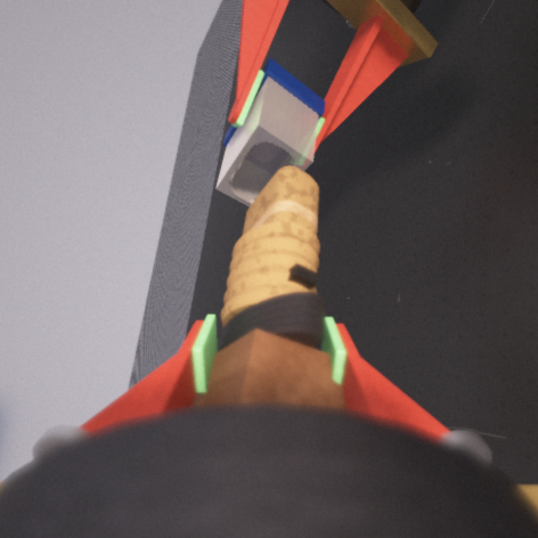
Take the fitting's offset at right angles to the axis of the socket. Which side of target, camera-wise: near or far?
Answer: Near.

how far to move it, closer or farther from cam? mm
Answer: farther, 15 mm

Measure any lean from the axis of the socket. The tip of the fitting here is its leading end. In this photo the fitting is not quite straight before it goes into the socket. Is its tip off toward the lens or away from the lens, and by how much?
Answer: Away from the lens, 3.1°

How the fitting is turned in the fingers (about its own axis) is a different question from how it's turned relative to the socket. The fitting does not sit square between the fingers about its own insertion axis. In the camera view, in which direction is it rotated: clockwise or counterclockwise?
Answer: Clockwise

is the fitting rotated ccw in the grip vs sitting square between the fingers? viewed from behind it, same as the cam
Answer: no

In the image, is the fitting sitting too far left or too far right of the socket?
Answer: Right

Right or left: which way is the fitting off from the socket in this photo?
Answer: It's off to the right.

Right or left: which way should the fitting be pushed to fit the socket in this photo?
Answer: It should be pushed to the left.
